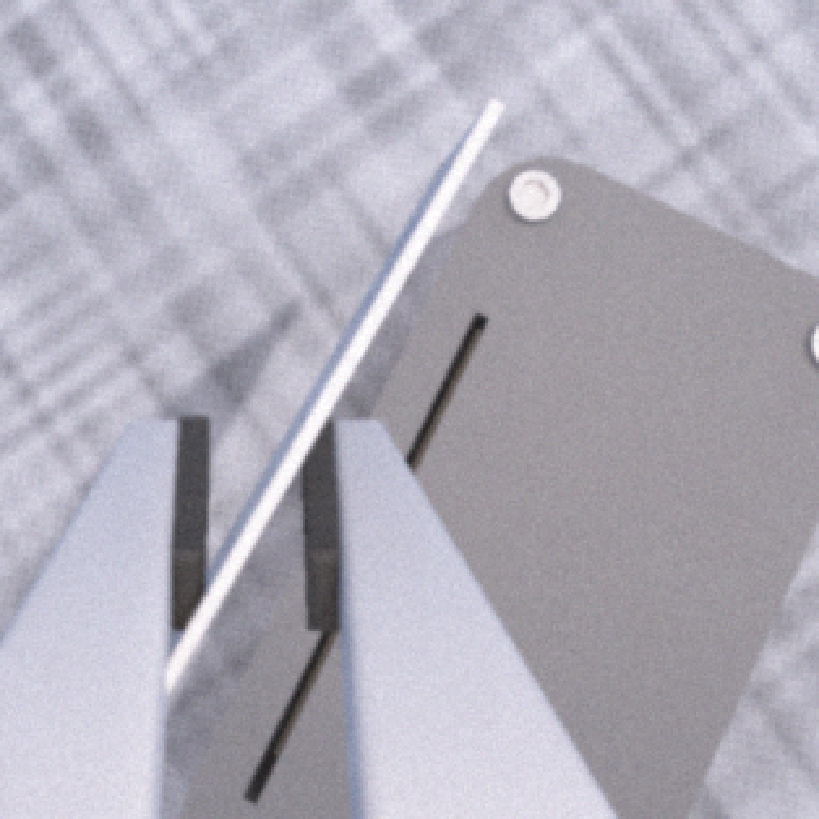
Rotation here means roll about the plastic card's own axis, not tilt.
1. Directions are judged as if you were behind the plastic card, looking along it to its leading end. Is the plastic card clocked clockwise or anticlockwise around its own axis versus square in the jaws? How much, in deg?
Clockwise, 31°
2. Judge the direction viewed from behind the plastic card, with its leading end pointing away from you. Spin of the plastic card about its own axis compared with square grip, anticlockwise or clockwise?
Clockwise
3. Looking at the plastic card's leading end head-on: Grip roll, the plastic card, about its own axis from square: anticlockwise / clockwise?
Anticlockwise
